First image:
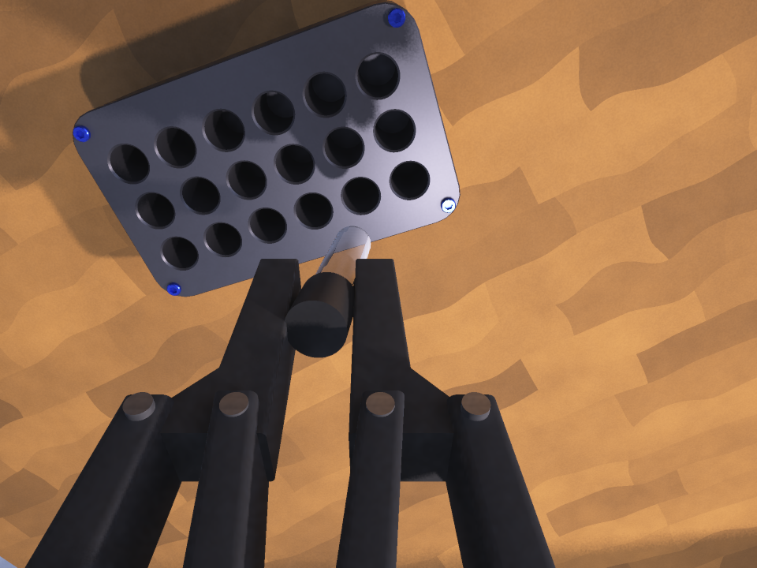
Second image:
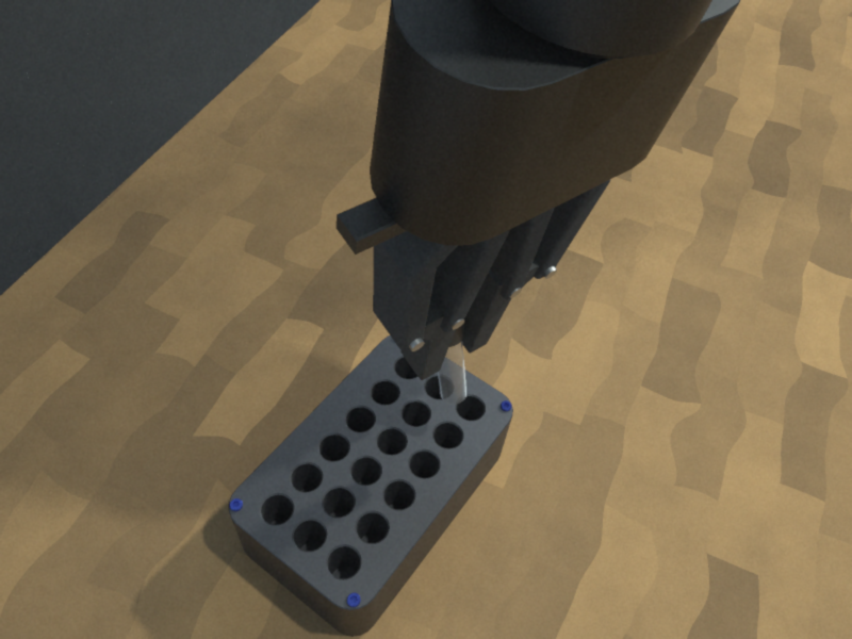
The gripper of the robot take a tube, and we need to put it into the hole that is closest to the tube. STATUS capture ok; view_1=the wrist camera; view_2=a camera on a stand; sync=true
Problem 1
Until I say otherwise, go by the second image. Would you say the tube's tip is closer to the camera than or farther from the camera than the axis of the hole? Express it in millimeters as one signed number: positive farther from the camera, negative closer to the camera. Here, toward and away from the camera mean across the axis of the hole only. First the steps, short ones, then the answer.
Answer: The second image: tip at [453, 394], hole at [448, 434]
The first image: tip at [353, 242], hole at [360, 196]
Let g be the gap along the axis, d the offset away from the second image's camera, and s the offset to the right in the second image
s ≈ -0.5 mm
In the second image it looks 16.2 mm out along the axis: 0.48 g + 0.88 d = 16.2
In the first image it looks 13.3 mm out along the axis: 0.34 g - 0.7 d + 0.62 s = 13.3
Solving: g = 36.7 mm, d = -1.6 mm
Answer: -1.6
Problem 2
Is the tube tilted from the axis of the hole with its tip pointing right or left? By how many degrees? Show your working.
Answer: Tip at [453, 394]
20 mm back along its center line: [450, 365]
If it were straight, that would be at [458, 366]
The difference has a component of 8.0 px left
At about 2.64 px/mm, that's 8.0 / 2.64 = 3.0 mm
Its rear end leans asin(3.0 / 20) = 9° that way, so its tip points right
Answer: right, 9°
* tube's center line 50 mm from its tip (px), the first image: [319, 319]
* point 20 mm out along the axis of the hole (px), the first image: [359, 218]
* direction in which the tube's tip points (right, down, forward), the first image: [0.10, -0.39, 0.92]
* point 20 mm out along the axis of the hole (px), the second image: [452, 412]
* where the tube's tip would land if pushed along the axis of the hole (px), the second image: [446, 437]
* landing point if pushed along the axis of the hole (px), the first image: [356, 198]
